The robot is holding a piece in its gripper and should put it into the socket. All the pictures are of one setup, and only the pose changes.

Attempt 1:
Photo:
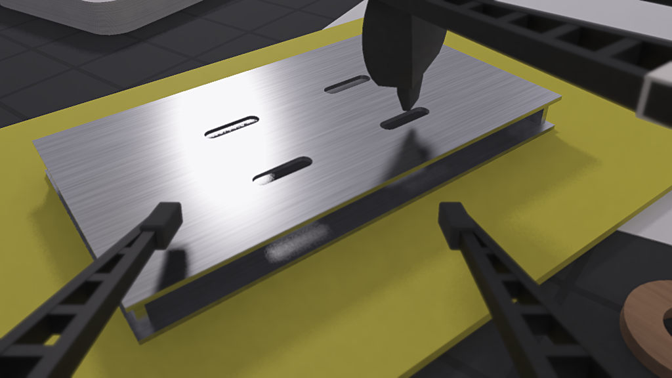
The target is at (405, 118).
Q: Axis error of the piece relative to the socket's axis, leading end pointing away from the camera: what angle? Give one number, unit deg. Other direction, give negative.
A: -4
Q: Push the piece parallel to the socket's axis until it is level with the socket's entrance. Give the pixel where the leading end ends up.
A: (409, 120)

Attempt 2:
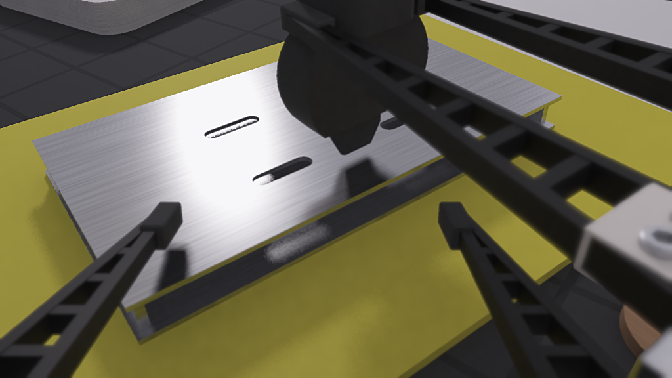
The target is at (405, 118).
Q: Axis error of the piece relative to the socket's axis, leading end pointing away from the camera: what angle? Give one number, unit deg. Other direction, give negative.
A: 0
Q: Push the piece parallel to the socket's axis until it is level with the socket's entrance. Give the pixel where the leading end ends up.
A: (355, 155)

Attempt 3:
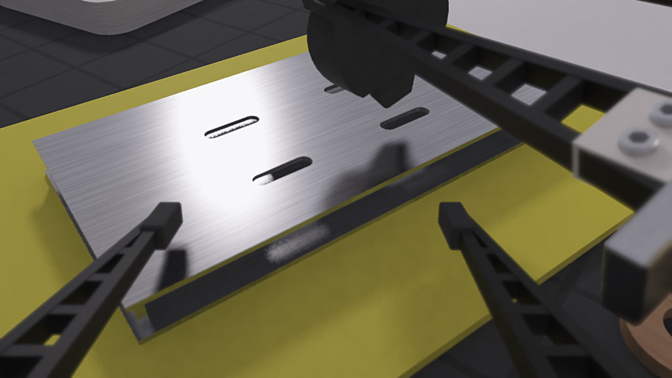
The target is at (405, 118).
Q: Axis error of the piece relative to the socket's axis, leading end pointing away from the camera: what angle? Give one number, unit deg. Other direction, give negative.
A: 7
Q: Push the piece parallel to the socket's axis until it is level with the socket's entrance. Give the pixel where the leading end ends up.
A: (396, 121)

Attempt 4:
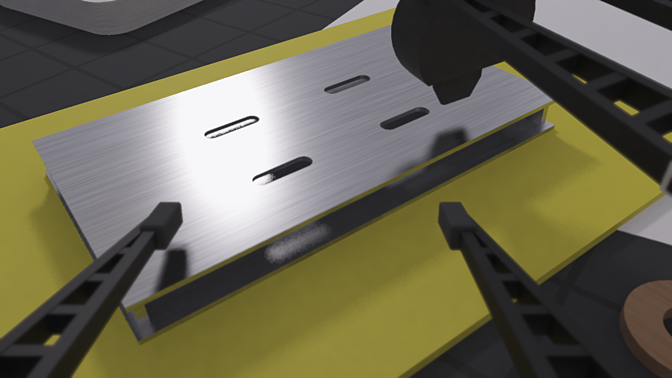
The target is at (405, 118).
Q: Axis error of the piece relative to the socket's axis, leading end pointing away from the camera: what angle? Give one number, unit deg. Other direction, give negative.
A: 3
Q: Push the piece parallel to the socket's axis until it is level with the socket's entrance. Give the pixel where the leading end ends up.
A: (453, 115)

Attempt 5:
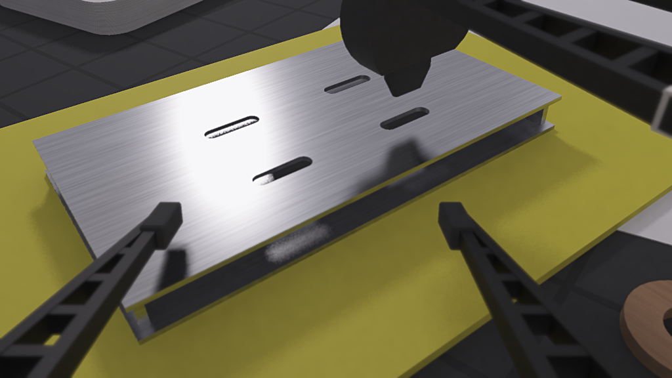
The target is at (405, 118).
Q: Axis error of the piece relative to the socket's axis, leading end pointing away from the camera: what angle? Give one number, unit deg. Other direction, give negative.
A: 0
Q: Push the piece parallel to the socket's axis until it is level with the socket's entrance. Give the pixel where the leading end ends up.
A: (405, 118)

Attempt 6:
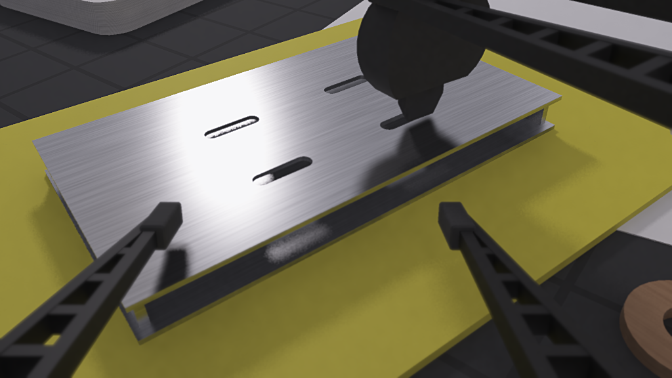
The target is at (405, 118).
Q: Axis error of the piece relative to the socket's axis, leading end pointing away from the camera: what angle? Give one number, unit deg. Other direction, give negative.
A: -3
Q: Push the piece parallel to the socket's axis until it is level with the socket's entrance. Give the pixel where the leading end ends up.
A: (419, 120)
